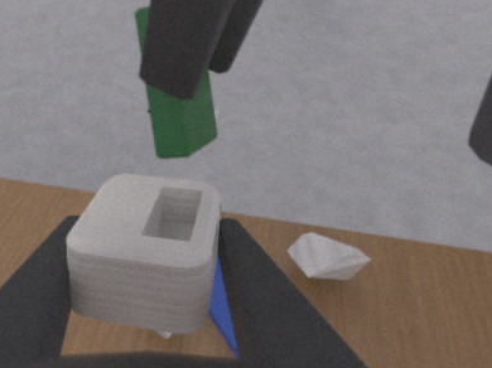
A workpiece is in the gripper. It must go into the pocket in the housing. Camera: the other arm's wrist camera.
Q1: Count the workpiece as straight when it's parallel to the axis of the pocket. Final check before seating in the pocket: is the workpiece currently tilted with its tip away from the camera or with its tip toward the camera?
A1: It is tilted with its tip 12° toward the camera.

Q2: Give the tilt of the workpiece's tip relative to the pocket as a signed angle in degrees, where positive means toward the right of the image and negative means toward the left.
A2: +10°

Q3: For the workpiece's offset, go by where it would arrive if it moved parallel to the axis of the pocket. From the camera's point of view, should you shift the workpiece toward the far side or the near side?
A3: The near side

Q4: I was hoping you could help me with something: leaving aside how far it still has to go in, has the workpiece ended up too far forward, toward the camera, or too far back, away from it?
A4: back

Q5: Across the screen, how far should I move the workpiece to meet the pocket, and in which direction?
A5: 2.6 mm to the left

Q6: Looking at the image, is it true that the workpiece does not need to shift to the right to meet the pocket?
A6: Yes

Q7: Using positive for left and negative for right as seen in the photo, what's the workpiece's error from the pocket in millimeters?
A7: -2.6 mm
